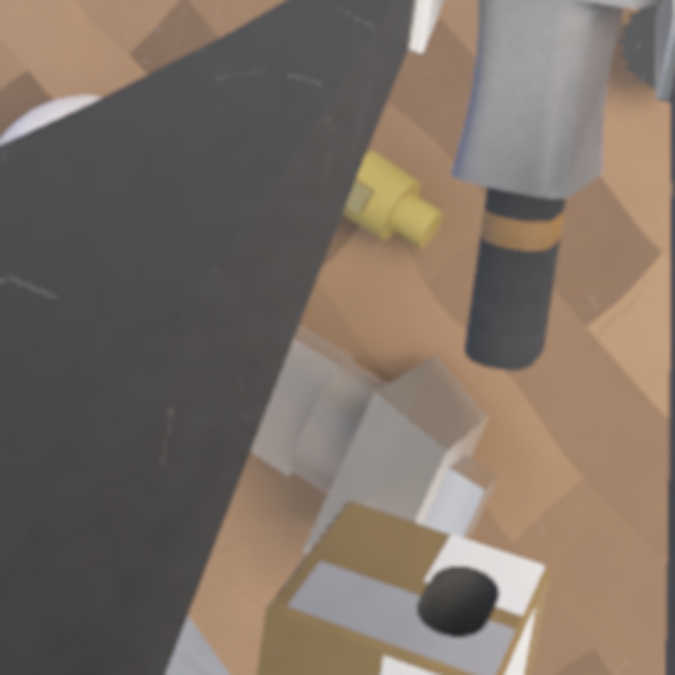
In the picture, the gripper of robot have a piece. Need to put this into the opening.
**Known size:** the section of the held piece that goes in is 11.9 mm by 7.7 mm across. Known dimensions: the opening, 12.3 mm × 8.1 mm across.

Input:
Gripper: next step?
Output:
Tilt the piece's tail end 9° to the near side, pivoting on its tip. Move the piece 1.7 mm to the near side. Then slide it straight in.
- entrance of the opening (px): (458, 600)
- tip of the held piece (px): (504, 352)
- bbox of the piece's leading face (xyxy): [465, 336, 541, 370]
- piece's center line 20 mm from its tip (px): (529, 172)
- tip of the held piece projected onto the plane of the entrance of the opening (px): (463, 590)
